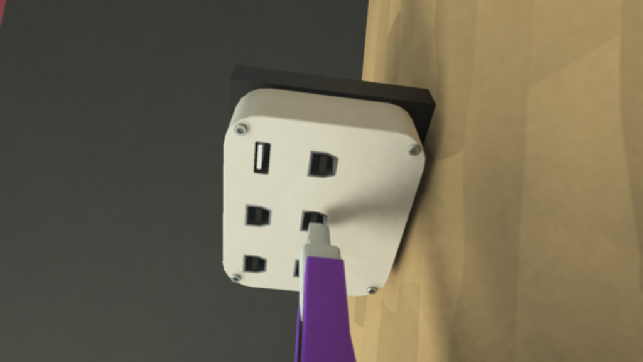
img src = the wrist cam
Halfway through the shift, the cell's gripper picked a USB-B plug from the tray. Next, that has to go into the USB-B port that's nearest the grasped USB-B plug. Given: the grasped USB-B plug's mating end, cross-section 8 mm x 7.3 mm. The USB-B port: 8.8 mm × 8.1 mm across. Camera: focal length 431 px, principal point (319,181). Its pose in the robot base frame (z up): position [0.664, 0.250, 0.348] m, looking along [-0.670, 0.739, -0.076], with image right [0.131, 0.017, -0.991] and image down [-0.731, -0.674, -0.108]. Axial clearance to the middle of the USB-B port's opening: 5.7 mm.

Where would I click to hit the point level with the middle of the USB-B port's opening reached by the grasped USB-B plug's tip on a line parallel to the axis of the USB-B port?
(318,221)
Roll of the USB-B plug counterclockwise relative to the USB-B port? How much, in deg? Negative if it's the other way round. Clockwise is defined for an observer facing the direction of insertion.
-0.2
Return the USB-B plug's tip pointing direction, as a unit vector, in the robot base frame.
[-0.13, 0.99, 0.05]
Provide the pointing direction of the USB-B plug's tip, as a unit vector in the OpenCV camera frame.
[-0.05, -0.58, 0.82]
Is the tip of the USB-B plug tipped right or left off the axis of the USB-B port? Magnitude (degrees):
left, 2.6 degrees
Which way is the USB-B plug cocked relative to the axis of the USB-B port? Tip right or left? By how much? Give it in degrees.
left, 2.6 degrees
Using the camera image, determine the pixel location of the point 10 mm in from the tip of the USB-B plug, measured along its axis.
(319,250)
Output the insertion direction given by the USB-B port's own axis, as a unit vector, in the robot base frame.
[-0.13, 0.99, 0.00]
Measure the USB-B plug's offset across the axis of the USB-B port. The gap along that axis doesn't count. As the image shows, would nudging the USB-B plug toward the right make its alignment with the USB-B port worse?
Yes
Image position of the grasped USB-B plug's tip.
(317,231)
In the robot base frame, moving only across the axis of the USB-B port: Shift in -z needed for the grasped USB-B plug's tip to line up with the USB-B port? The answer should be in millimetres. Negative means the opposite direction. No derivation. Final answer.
-1.5
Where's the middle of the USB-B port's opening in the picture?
(313,221)
